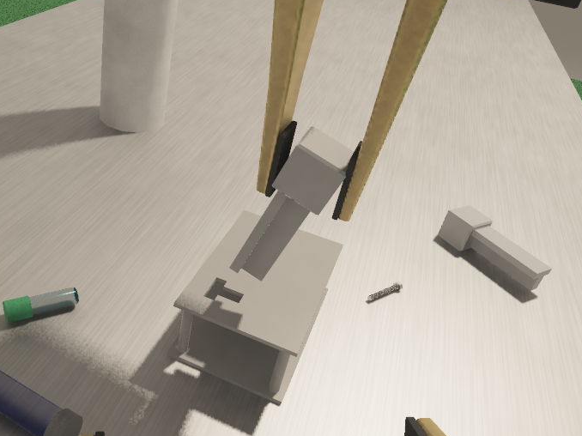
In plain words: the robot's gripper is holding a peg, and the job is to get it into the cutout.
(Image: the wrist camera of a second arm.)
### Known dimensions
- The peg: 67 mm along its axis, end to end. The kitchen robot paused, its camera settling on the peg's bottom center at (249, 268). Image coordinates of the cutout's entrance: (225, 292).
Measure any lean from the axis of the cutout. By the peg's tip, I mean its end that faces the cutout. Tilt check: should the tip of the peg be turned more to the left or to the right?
right

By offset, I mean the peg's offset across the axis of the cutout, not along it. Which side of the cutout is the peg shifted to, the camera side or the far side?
The camera side, 3 mm.

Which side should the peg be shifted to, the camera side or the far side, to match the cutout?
The far side, 3 mm.

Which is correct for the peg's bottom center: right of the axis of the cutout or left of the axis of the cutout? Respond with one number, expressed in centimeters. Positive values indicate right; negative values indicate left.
0.8

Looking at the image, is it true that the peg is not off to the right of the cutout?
No

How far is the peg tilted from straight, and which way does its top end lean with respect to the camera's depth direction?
3 degrees, top end toward the camera

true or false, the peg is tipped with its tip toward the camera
false

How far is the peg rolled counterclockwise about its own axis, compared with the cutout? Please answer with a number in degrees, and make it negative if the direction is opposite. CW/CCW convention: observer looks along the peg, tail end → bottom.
-1
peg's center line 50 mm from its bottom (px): (305, 183)
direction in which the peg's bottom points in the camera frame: [-0.37, 0.69, 0.62]
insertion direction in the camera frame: [-0.12, 0.81, 0.57]
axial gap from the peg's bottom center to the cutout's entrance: 1.9 cm
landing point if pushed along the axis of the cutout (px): (242, 300)
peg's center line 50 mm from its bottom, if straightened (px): (272, 168)
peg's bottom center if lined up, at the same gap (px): (232, 260)
